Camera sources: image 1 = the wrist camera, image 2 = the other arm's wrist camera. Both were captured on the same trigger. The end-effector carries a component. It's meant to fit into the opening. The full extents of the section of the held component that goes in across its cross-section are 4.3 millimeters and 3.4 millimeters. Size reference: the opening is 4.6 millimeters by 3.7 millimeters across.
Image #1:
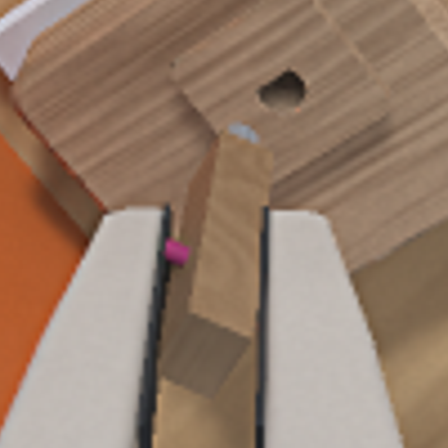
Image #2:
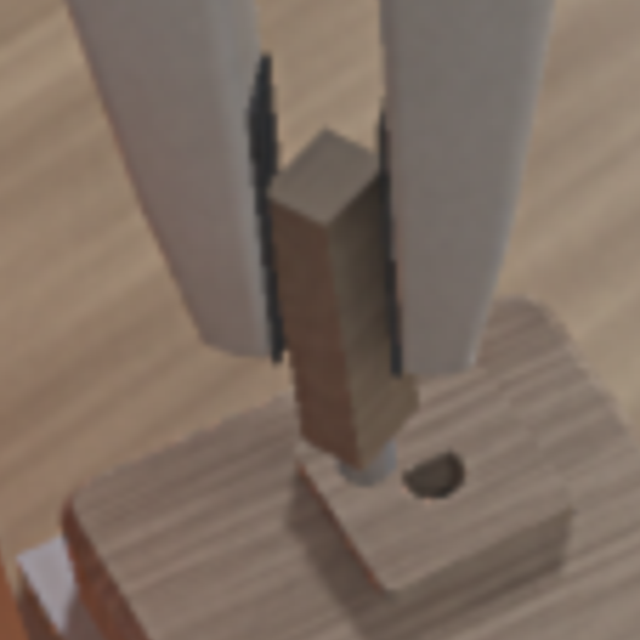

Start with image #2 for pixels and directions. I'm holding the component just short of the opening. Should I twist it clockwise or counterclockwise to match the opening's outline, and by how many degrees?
Clockwise, 26 degrees.
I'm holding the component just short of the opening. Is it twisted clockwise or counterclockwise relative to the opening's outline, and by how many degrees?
Counterclockwise, 26 degrees.
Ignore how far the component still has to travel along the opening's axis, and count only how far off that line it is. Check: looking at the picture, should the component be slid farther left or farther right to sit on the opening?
Farther right
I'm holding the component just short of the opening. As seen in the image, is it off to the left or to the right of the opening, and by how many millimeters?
To the left, 5 mm
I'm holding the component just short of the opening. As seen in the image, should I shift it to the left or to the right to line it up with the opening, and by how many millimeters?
To the right, 5 mm
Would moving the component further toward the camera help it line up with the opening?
No
